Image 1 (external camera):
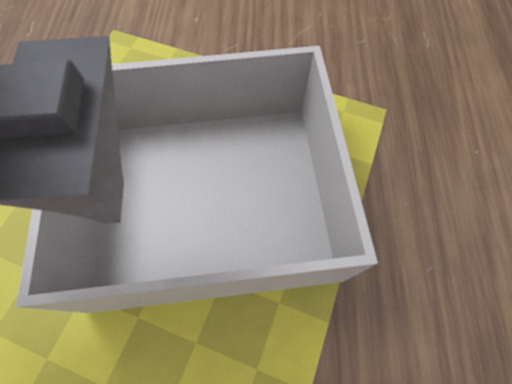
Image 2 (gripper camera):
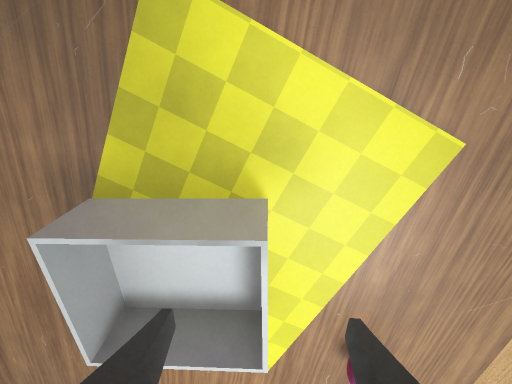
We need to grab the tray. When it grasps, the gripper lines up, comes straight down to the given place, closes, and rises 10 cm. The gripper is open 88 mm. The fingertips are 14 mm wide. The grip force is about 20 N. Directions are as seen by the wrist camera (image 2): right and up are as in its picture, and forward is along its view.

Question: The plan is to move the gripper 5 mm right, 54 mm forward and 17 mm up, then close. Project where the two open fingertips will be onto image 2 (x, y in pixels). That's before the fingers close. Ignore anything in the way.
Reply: [205, 256] and [326, 262]

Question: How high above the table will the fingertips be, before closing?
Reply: 32 mm

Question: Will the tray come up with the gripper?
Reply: Yes.

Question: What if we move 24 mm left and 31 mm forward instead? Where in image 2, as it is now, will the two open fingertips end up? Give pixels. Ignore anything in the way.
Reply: [153, 292] and [290, 299]

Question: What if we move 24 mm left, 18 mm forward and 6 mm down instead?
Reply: [144, 311] and [294, 319]

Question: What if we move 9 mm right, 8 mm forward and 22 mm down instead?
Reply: [196, 349] and [358, 358]

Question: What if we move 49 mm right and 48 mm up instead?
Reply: [269, 224] and [444, 231]

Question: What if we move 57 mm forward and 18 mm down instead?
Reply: [199, 302] and [318, 308]

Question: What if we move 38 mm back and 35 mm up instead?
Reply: [138, 275] and [388, 287]
